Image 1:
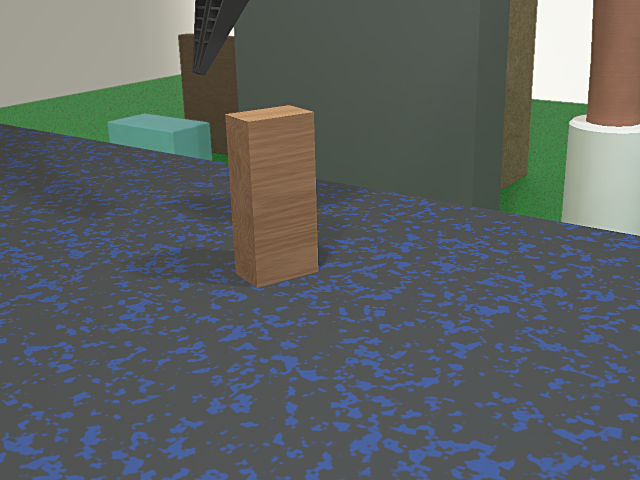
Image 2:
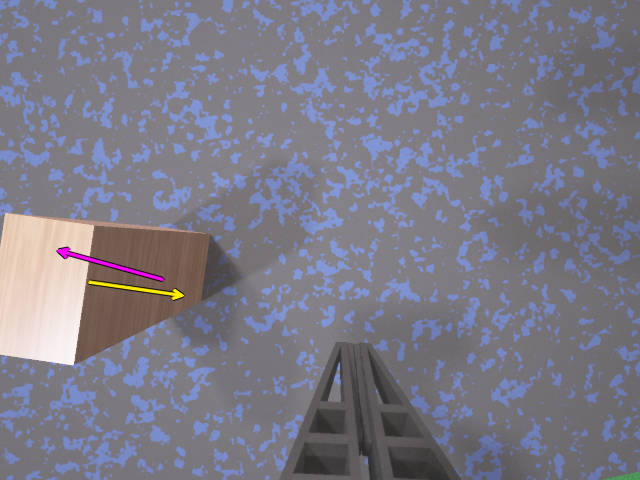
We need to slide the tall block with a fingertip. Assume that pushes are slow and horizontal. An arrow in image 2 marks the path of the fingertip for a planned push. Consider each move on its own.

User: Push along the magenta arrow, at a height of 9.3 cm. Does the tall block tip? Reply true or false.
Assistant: true

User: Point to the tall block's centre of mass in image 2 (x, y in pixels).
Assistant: (136, 272)

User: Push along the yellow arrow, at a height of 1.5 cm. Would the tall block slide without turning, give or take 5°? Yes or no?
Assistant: No
